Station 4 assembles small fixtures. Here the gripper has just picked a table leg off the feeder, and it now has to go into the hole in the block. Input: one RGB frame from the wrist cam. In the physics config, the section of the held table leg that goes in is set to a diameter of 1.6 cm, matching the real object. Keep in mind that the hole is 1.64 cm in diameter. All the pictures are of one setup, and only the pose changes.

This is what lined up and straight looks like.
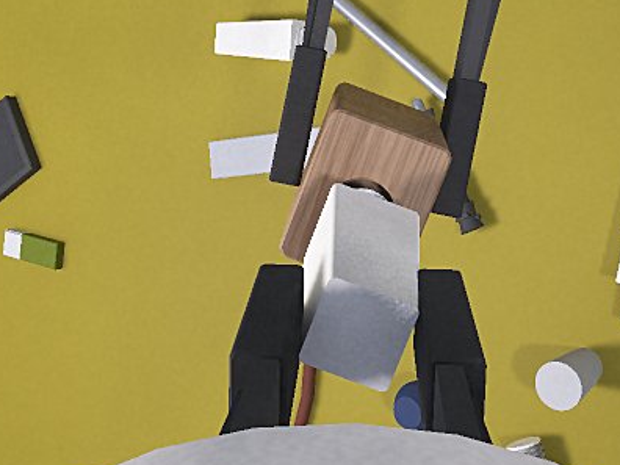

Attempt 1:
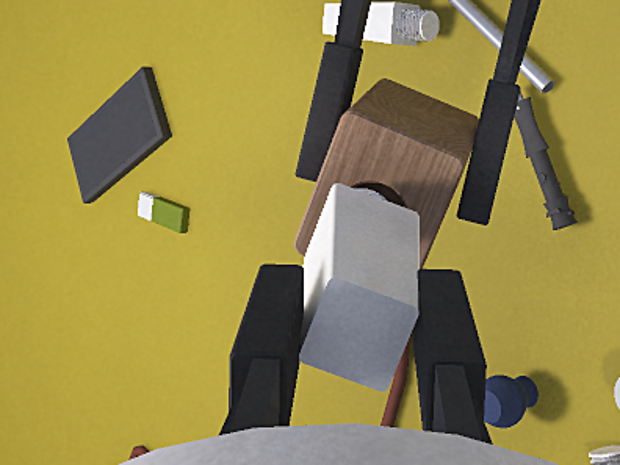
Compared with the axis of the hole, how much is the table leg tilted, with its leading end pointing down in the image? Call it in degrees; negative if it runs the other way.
2

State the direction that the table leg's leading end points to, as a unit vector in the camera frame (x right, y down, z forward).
[0.02, -0.15, 0.99]

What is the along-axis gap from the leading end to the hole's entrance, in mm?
3.1

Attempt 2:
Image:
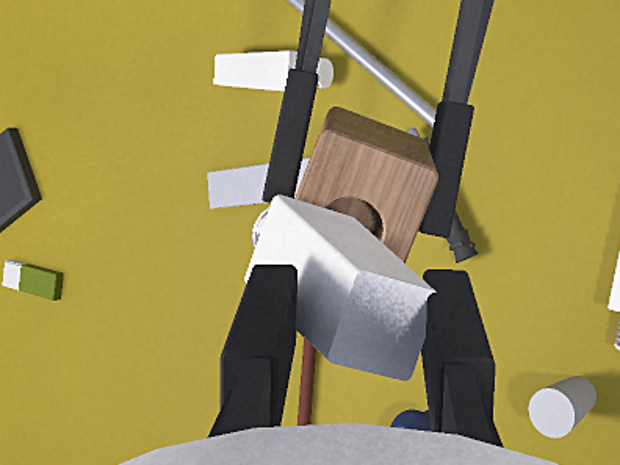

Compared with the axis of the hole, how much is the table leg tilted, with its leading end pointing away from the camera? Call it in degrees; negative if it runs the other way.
6

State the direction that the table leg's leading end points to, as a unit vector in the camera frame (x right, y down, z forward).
[-0.34, -0.08, 0.94]

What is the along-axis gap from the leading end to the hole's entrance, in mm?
13.9

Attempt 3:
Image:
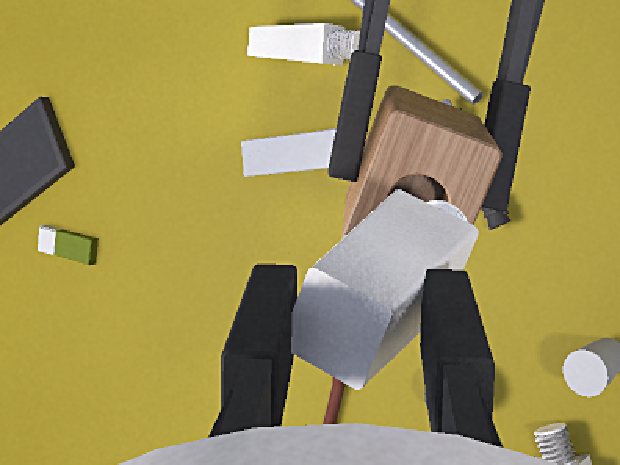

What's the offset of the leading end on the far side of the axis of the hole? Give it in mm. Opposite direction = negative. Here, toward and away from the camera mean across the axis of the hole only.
-0.6

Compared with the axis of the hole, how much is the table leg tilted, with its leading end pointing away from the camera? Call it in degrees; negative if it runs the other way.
7

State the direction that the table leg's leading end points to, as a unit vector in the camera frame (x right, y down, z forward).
[0.36, -0.10, 0.93]

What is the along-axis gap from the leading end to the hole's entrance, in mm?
27.2

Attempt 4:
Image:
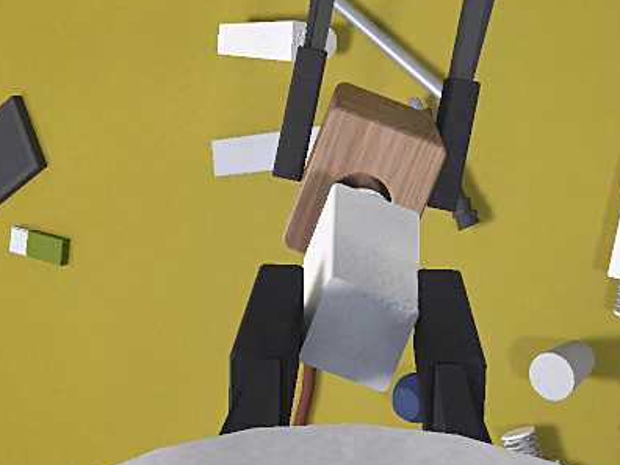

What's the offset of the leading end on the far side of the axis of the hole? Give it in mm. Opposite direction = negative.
-1.6

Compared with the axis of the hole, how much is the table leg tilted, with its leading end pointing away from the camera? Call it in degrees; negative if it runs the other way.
0

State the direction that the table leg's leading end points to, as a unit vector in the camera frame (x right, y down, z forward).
[0.02, -0.15, 0.99]

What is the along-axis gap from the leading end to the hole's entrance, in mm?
16.8
